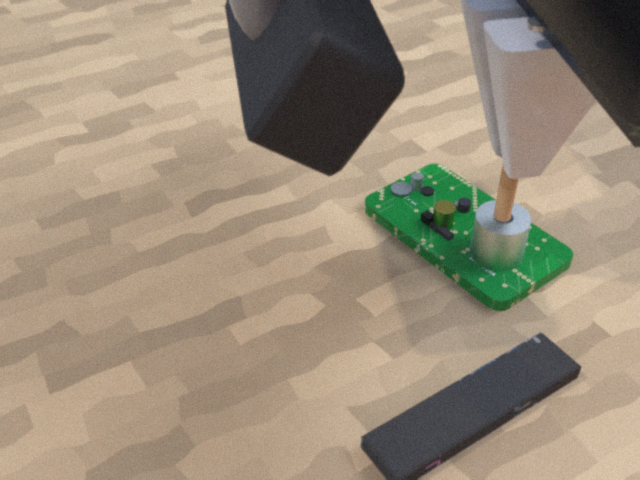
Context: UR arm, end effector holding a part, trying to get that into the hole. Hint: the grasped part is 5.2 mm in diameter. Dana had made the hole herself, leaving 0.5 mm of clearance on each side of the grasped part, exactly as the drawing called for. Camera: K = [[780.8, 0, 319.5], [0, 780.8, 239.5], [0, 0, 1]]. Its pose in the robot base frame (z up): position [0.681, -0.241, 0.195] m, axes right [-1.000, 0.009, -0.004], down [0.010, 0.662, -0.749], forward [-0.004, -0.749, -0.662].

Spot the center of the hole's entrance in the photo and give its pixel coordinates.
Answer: (503, 217)
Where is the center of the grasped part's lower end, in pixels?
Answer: (501, 216)
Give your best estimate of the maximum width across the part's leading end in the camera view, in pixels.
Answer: 18 px
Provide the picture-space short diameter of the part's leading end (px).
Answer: 11 px
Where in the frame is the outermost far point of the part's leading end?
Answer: (503, 211)
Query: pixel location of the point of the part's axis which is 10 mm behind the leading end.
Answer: (507, 189)
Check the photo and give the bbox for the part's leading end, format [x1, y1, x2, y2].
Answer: [493, 210, 510, 221]
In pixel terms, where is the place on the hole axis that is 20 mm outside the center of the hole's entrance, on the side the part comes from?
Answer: (513, 163)
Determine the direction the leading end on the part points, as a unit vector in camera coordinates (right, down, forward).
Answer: [0.00, 0.75, 0.66]
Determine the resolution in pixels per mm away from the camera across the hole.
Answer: 2.1
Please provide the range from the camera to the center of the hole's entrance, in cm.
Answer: 24.3 cm
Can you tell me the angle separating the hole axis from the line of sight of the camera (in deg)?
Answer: 51 deg
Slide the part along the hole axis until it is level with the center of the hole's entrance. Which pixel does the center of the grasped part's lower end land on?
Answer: (500, 222)
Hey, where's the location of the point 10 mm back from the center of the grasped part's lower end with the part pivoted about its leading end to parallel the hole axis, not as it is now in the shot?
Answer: (507, 189)
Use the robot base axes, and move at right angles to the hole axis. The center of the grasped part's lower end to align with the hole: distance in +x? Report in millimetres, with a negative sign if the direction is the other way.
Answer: -1
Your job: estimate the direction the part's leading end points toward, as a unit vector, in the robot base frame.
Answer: [0.00, 0.00, -1.00]
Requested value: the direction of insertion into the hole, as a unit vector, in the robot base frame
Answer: [0.00, 0.00, -1.00]
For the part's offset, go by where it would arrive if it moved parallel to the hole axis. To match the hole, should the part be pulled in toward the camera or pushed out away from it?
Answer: Pushed out
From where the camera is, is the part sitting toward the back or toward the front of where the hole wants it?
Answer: front
